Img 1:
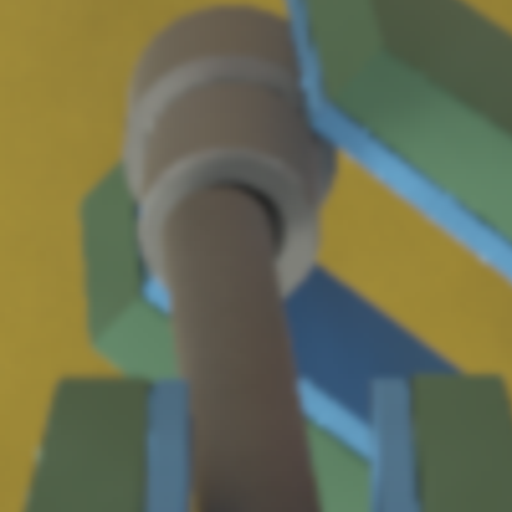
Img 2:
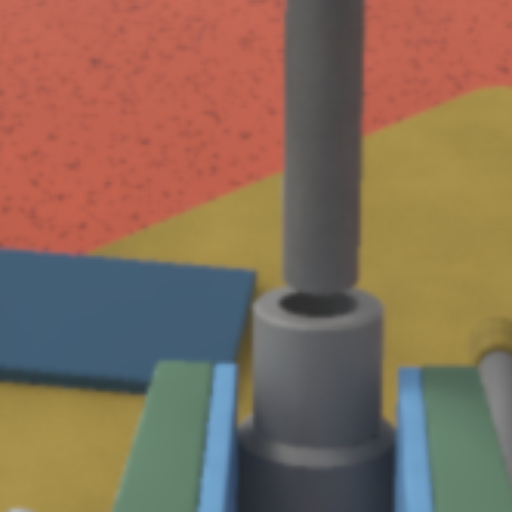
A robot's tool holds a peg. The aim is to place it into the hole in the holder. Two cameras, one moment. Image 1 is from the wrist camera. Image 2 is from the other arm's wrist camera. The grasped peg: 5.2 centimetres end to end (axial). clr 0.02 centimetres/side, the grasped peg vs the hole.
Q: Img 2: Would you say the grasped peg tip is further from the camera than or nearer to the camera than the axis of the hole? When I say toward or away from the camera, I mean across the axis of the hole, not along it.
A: further

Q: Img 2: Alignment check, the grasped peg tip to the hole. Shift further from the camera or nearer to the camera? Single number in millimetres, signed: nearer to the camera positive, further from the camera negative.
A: +1

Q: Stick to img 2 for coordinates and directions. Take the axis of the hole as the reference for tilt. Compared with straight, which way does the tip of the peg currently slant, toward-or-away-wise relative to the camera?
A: Away from the camera

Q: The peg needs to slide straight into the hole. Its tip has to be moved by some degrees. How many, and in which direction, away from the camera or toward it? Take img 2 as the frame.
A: 6.9 degrees, toward the camera.

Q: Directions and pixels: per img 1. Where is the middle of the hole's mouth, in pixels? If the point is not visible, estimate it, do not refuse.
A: (229, 233)

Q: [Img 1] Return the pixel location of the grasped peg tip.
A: (215, 234)

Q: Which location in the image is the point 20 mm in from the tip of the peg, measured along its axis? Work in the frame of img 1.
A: (240, 396)

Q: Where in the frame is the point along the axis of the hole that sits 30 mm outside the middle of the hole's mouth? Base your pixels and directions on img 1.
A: (225, 450)

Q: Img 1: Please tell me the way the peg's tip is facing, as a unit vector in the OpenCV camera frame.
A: [-0.09, -0.39, 0.91]

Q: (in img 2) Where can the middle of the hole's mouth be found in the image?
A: (319, 303)

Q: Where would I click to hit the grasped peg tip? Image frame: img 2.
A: (320, 277)

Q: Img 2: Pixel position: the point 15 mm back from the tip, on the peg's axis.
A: (323, 130)

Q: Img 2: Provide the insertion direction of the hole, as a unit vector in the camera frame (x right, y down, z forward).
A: [-0.02, 0.98, 0.22]

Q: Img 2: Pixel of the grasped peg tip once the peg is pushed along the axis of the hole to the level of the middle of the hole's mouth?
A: (320, 298)

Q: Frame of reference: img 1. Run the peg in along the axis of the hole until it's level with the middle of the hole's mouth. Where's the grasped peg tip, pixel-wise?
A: (215, 220)
